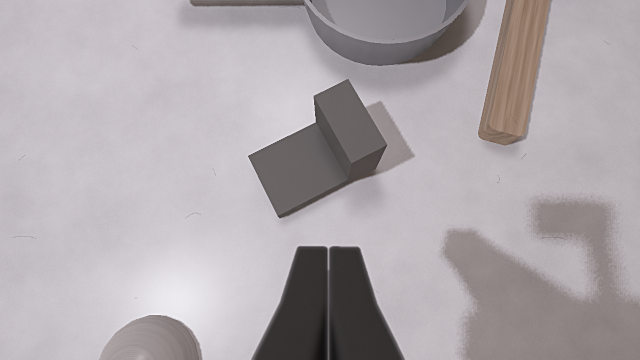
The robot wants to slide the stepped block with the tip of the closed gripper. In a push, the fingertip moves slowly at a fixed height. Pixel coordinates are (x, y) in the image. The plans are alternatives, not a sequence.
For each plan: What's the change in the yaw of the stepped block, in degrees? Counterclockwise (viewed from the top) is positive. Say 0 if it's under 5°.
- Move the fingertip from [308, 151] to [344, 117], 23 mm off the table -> -14
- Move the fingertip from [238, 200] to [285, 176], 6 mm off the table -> 0
